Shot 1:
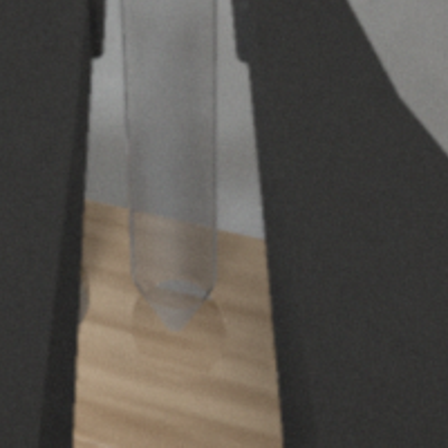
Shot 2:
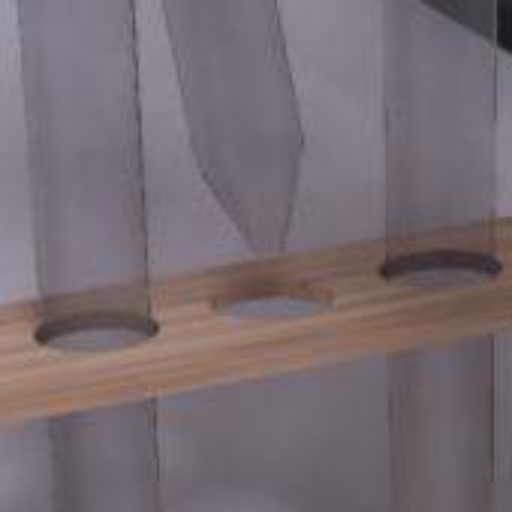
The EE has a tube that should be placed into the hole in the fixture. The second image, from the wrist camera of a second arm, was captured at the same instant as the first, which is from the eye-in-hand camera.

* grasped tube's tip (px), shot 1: [174, 321]
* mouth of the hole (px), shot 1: [178, 326]
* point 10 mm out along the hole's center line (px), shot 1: [176, 307]
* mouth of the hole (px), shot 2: [271, 299]
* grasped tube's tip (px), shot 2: [270, 253]
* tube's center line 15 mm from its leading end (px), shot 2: [244, 124]
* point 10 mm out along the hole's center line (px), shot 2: [268, 216]
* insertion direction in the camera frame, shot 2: [0.08, 0.87, 0.48]
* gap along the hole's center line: 5.9 mm
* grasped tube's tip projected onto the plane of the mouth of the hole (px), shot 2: [272, 302]
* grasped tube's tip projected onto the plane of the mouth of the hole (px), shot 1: [176, 332]

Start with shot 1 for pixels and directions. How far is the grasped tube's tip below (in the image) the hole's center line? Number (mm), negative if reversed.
0.9

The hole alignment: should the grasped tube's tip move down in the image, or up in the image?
up

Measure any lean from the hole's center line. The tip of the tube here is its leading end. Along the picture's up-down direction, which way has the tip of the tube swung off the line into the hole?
Downward

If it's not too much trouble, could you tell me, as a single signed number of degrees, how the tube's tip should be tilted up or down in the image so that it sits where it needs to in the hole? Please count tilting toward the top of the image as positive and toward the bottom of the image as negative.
+21°

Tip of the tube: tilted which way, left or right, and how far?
3° to the left

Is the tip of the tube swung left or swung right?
It's swung left.
